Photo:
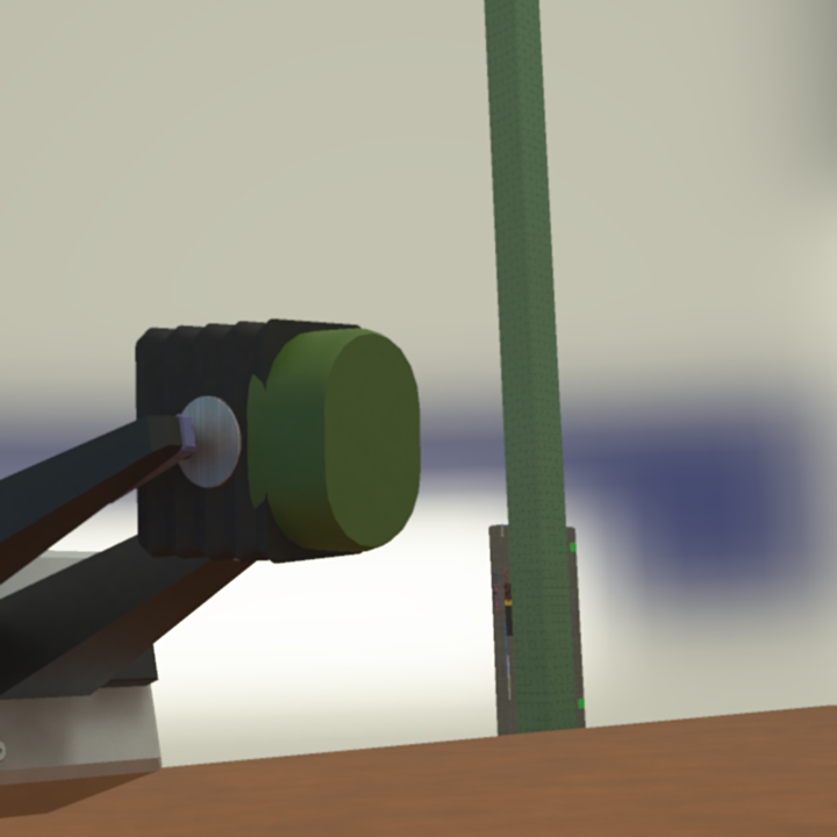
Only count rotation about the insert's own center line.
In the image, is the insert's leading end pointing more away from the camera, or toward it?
Toward
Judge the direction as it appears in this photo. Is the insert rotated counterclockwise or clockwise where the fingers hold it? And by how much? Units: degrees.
Counterclockwise, 5.0°
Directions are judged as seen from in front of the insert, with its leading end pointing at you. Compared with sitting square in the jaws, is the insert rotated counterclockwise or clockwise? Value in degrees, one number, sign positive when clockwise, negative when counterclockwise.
-5.0
